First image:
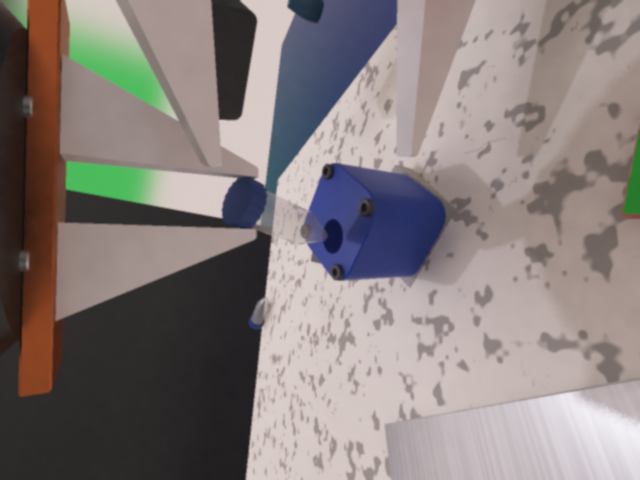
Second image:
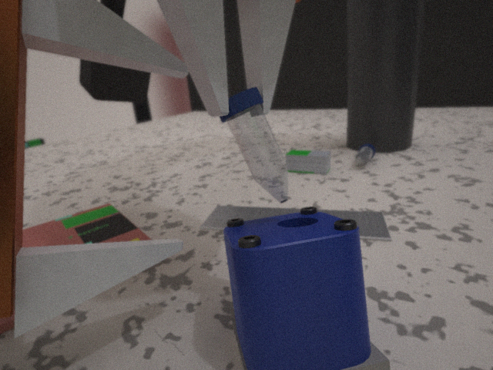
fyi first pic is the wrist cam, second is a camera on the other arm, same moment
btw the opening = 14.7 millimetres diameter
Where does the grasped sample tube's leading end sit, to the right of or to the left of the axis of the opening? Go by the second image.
Left
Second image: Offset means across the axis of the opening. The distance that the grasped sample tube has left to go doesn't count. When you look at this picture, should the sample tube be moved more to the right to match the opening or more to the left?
right
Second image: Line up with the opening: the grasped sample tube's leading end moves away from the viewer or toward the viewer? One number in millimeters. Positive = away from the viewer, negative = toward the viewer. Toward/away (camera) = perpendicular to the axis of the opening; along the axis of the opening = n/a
-3.4
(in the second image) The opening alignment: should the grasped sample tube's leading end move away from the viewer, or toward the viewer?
Toward
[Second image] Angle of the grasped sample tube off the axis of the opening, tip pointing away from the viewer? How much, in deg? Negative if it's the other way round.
6
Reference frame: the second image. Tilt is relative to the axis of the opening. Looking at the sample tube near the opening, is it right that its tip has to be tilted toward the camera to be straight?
Yes
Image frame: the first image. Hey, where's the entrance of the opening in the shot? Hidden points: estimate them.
(332, 236)
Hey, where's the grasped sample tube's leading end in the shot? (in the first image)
(324, 236)
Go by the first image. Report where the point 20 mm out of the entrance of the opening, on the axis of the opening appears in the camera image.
(290, 235)
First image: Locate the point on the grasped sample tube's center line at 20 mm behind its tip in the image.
(286, 220)
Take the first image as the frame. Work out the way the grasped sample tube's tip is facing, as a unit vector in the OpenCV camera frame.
[0.67, 0.28, 0.69]
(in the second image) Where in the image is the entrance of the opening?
(297, 222)
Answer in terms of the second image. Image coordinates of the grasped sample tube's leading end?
(284, 201)
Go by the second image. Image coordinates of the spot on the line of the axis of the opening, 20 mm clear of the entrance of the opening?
(291, 167)
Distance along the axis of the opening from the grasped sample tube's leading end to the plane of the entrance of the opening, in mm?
7.7 mm
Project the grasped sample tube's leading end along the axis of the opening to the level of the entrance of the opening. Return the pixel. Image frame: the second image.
(286, 221)
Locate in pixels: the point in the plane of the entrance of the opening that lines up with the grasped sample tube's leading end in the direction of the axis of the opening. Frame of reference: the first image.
(339, 236)
